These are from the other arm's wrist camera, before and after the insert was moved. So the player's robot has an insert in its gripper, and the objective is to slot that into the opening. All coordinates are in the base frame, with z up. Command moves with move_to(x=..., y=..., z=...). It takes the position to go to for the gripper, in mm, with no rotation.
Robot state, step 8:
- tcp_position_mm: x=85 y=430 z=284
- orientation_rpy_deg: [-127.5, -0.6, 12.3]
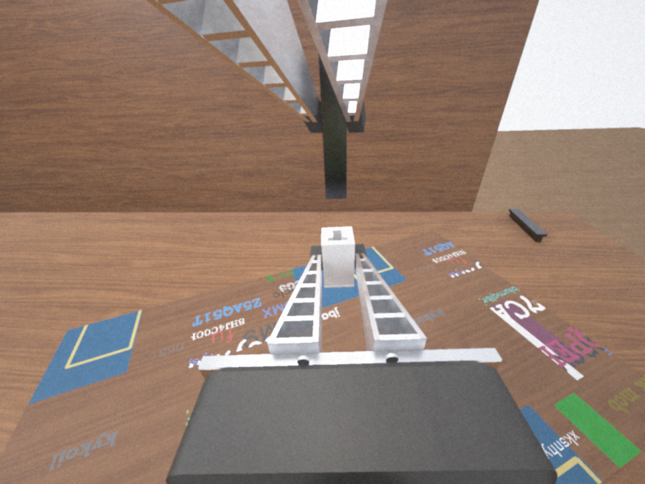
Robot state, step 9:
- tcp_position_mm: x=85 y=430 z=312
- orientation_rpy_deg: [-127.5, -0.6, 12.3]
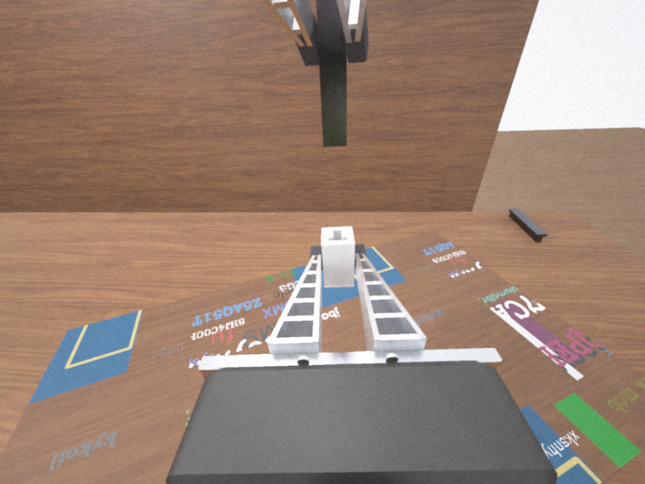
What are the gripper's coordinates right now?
x=85 y=430 z=312

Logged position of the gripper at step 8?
x=85 y=430 z=284
